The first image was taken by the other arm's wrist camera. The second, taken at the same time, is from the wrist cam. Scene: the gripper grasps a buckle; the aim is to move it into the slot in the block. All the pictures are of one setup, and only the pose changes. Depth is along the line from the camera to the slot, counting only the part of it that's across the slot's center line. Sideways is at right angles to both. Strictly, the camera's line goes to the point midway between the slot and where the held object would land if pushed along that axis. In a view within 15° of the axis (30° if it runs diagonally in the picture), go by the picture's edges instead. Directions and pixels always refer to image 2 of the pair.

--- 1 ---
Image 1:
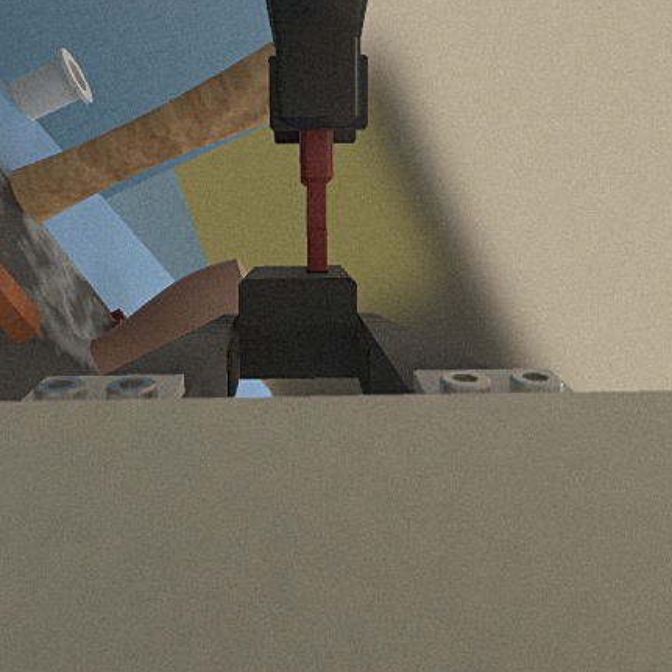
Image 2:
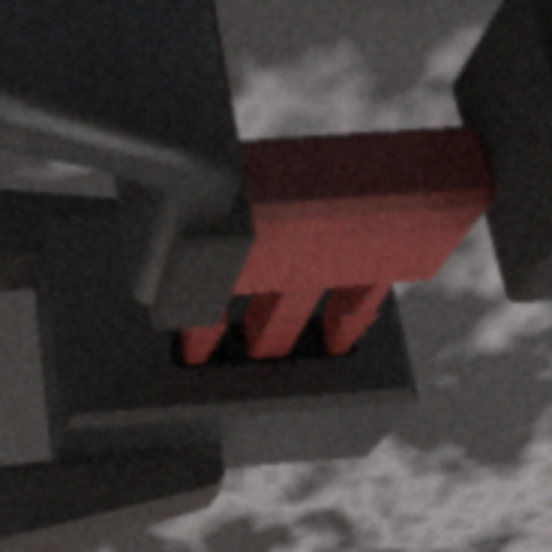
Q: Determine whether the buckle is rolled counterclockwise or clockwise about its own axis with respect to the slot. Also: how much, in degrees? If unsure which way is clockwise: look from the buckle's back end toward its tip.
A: 0 degrees
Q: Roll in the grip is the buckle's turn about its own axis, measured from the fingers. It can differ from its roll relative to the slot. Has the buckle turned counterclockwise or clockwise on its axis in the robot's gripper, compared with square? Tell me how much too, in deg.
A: 0 degrees
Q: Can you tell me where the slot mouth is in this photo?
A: [262, 340]
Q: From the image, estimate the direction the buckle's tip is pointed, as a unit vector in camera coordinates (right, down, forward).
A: [-0.04, 0.39, 0.92]
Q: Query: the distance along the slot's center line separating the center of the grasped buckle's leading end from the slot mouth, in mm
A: 0.6 mm

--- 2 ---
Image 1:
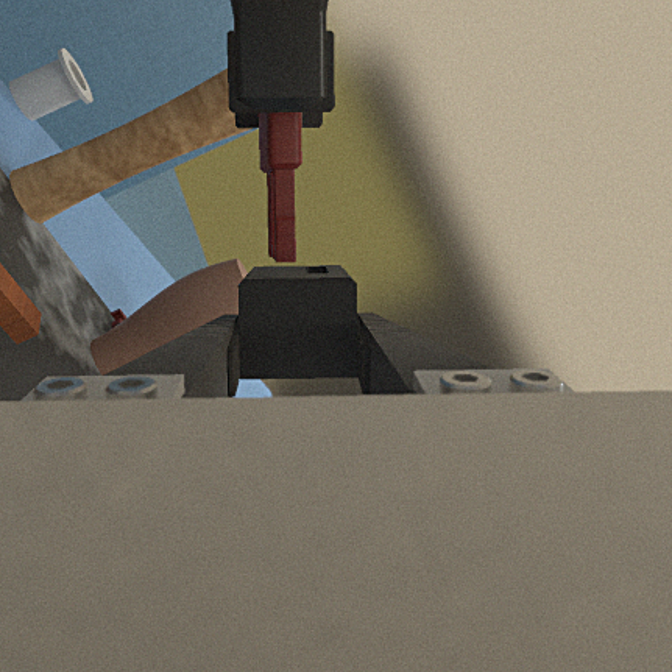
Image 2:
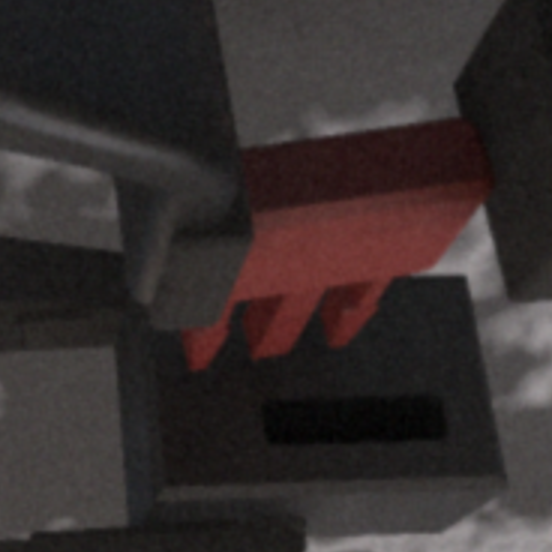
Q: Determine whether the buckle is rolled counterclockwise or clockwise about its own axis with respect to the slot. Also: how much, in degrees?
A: counterclockwise, 8 degrees
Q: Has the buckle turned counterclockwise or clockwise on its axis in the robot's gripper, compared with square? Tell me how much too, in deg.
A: counterclockwise, 5 degrees
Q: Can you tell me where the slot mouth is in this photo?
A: [355, 419]
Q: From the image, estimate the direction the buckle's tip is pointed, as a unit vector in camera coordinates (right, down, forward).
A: [-0.04, 0.39, 0.92]
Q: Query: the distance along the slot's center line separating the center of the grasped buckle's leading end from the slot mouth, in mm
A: 3.3 mm

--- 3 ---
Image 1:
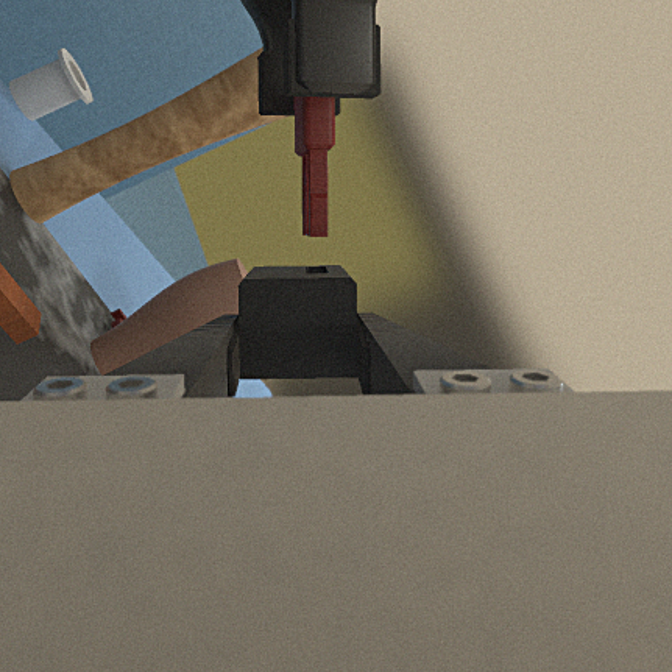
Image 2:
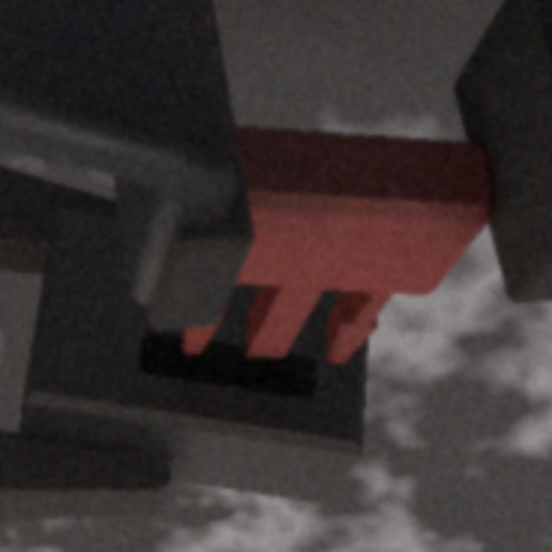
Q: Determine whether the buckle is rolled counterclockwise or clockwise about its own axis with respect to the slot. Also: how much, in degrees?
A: counterclockwise, 5 degrees
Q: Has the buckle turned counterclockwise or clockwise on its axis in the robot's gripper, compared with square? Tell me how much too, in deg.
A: clockwise, 9 degrees
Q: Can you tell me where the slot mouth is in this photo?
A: [228, 365]
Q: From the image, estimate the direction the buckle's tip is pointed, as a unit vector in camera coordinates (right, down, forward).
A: [-0.04, 0.39, 0.92]
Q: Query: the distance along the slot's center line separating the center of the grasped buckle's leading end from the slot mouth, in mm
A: 8.1 mm

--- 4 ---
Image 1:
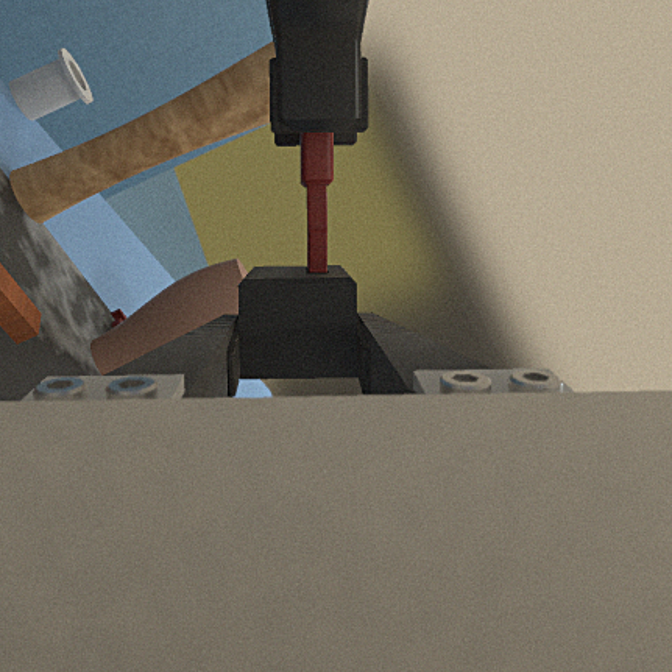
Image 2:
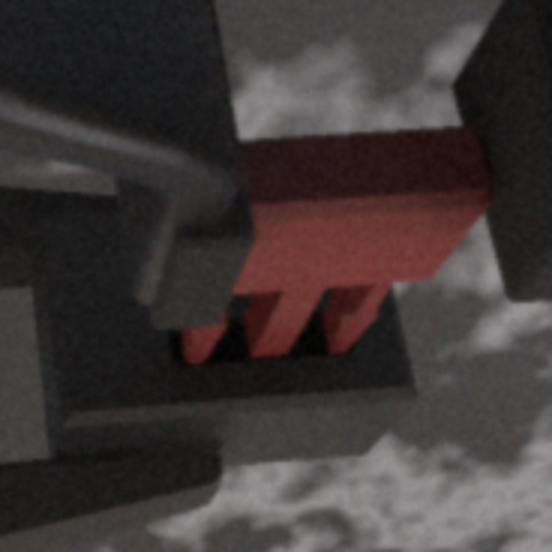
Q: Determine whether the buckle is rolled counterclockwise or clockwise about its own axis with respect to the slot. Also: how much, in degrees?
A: 0 degrees
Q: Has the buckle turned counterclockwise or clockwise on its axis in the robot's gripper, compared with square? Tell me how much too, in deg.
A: 0 degrees
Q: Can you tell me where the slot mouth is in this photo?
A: [261, 337]
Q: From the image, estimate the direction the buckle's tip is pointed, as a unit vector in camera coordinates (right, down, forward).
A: [-0.04, 0.39, 0.92]
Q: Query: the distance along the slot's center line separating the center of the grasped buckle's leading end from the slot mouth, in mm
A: 0.2 mm

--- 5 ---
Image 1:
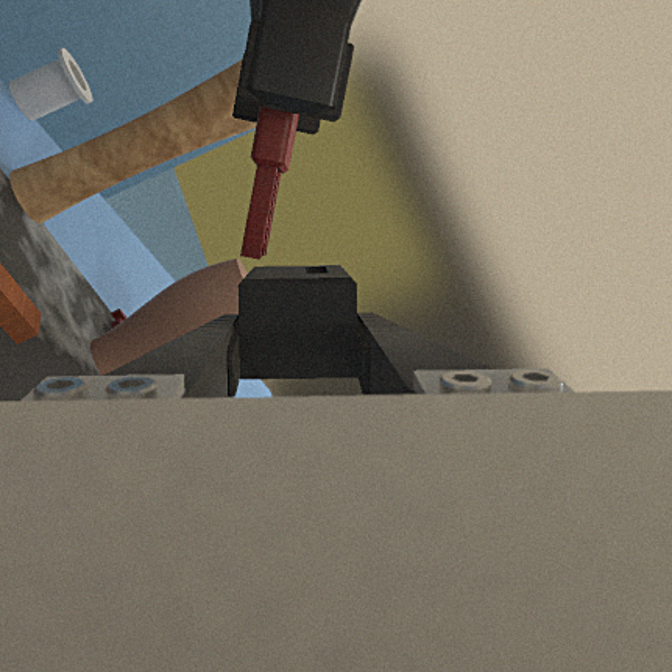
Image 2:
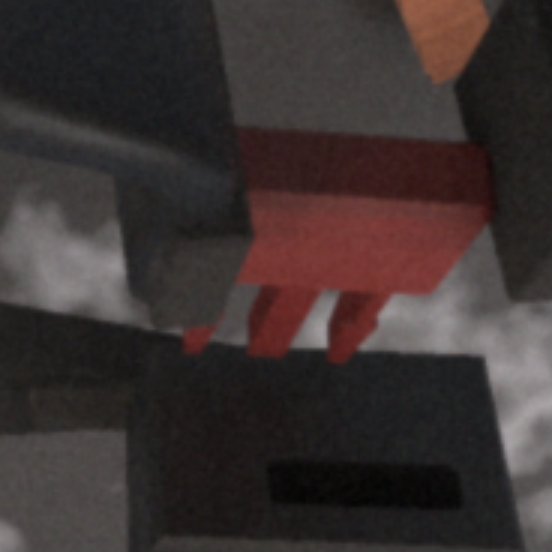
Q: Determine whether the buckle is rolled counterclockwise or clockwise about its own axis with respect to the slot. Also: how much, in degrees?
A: clockwise, 2 degrees
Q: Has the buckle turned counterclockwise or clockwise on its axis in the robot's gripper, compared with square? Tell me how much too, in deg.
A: clockwise, 9 degrees
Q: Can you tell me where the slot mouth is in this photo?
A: [365, 484]
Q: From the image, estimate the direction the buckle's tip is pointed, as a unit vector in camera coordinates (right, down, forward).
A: [-0.04, 0.39, 0.92]
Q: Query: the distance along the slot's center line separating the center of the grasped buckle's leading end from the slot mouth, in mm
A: 4.2 mm
